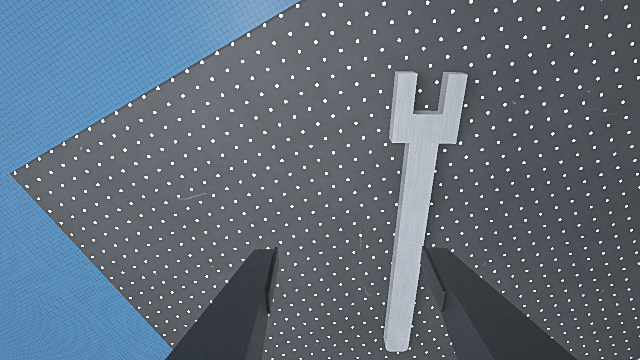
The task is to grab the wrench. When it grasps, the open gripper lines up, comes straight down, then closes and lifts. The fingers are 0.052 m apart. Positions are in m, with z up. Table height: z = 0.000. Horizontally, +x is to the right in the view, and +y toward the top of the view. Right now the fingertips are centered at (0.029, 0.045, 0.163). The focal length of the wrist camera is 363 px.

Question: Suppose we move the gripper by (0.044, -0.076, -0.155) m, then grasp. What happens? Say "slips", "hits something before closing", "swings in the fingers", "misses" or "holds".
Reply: hits something before closing

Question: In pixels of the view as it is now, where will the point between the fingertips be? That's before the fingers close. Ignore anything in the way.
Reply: (385, 223)

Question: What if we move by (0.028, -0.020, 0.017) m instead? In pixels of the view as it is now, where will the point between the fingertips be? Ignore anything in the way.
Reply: (431, 333)

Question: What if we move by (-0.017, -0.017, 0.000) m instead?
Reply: (304, 291)
